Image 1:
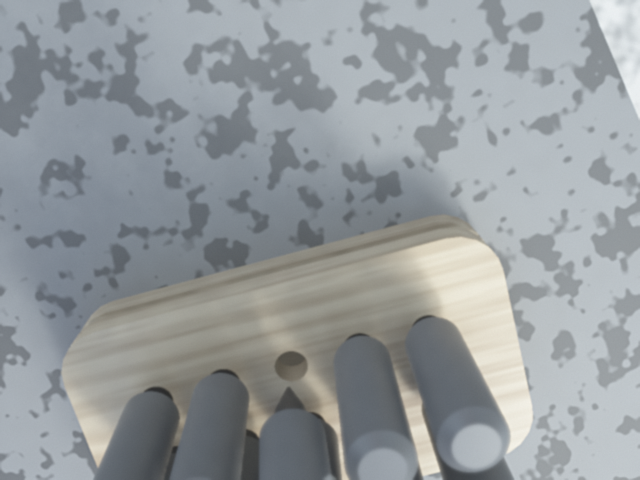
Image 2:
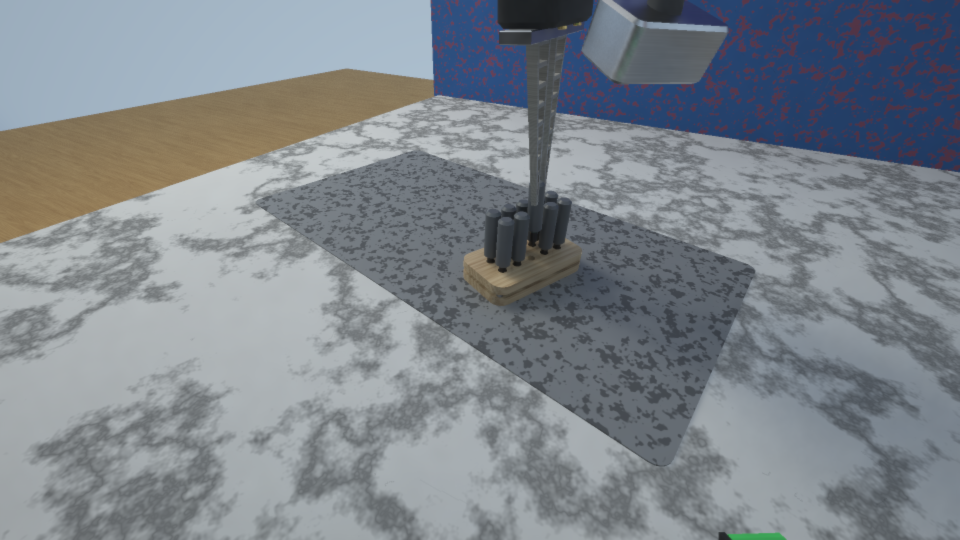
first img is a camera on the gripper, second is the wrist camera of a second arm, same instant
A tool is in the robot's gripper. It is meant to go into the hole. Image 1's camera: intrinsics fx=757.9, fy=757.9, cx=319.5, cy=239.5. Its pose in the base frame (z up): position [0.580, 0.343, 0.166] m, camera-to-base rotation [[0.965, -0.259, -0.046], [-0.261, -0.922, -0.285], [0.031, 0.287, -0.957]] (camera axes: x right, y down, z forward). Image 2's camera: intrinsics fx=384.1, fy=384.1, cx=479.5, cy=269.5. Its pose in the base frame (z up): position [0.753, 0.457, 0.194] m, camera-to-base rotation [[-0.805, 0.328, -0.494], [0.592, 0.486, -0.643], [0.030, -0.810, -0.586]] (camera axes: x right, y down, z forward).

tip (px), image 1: [288, 388]
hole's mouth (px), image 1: [291, 366]
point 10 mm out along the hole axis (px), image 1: [291, 388]
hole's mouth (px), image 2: [530, 258]
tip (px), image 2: [533, 247]
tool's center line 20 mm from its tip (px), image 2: [534, 225]
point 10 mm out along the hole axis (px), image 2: [532, 247]
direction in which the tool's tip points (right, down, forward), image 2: [0.03, 0.82, 0.57]
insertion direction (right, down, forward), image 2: [-0.03, 0.81, 0.59]
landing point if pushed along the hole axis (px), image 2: [531, 258]
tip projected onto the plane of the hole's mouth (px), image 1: [289, 364]
